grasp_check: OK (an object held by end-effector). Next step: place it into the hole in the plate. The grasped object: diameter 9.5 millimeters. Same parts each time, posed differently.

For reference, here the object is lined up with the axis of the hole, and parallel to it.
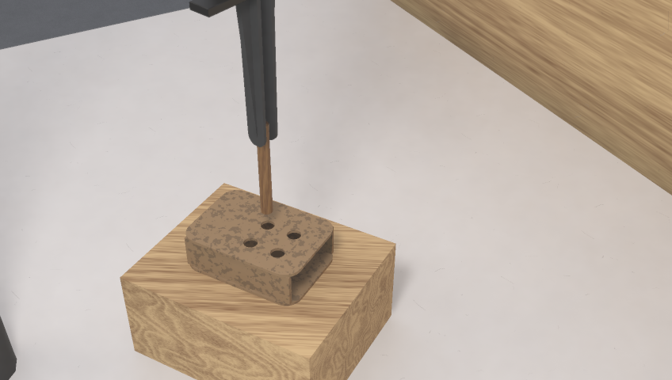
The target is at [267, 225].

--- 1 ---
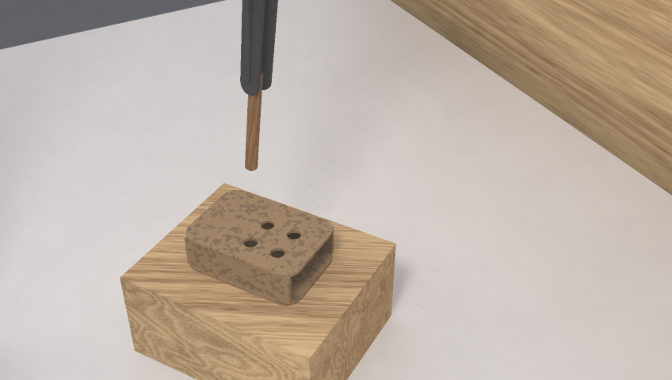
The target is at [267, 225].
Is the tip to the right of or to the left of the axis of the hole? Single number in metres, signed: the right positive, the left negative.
-0.0099
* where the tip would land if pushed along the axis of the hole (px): [255, 229]
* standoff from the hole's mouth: 0.0590 m

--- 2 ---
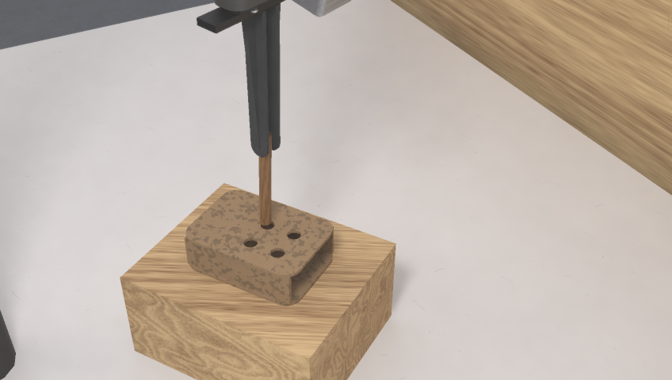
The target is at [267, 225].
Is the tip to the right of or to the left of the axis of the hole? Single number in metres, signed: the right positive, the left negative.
-0.0017
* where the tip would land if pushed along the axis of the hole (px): [265, 224]
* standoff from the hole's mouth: 0.0018 m

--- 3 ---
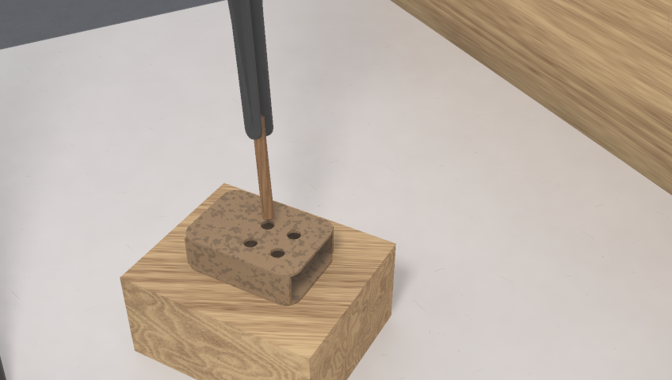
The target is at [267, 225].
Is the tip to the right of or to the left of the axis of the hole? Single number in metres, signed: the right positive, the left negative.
+0.0009
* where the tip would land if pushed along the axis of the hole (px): [269, 227]
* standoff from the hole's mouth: 0.0085 m

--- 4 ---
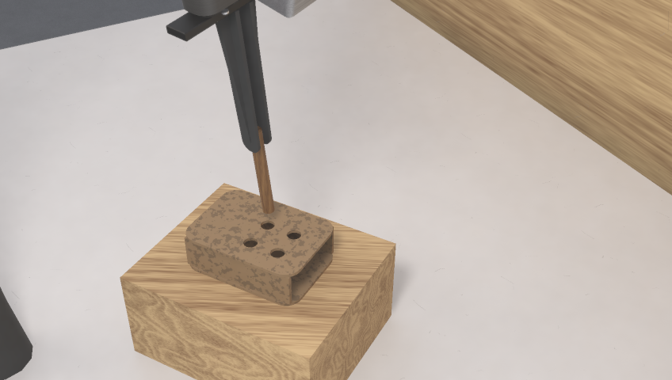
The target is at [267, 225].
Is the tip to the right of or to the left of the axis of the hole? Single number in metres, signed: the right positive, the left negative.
+0.0015
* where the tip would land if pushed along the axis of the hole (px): [269, 223]
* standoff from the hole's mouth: 0.0126 m

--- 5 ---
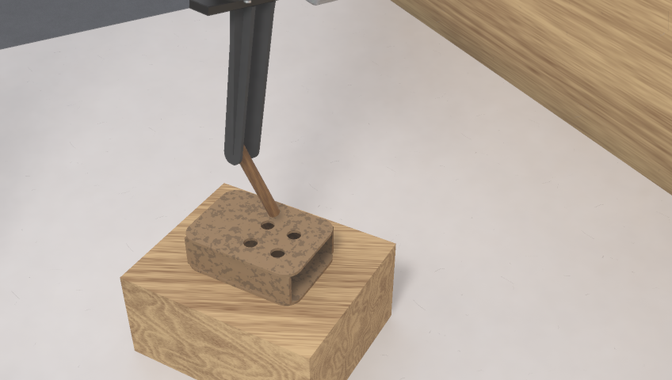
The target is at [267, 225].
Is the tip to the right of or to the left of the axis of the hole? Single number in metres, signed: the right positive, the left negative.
+0.0059
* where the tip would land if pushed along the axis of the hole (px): [275, 222]
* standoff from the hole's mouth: 0.0092 m

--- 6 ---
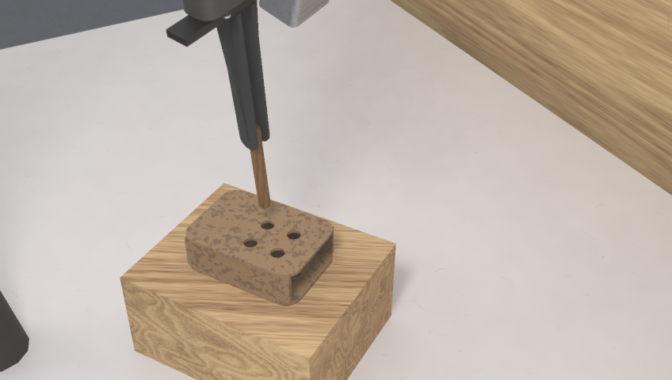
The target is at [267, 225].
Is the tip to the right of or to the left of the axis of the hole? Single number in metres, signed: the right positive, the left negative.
-0.0013
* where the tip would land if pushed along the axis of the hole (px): [265, 223]
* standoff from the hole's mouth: 0.0190 m
